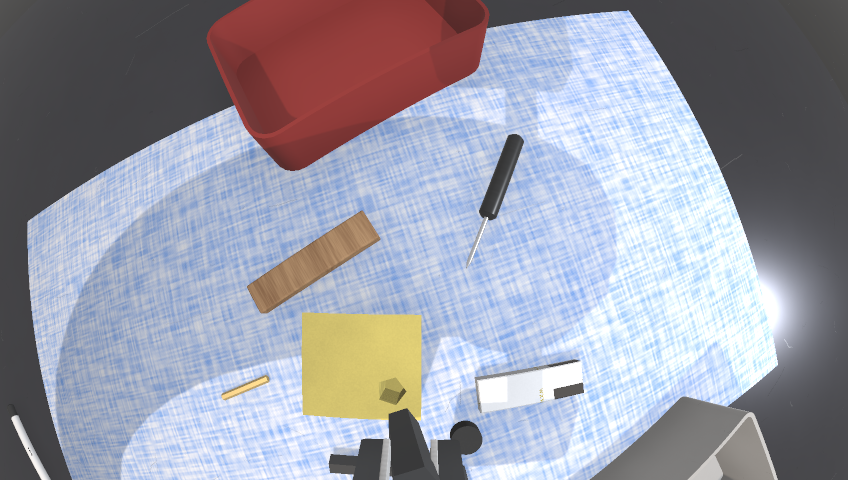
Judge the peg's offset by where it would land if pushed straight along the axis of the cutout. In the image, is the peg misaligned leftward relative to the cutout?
No
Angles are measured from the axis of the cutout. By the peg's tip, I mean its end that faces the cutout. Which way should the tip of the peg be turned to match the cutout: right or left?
Right
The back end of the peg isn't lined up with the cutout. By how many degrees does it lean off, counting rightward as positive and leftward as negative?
+6°
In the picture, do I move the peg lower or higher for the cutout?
Move it higher in the picture.
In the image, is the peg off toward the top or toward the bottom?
Bottom
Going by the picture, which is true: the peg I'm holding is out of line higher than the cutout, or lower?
lower
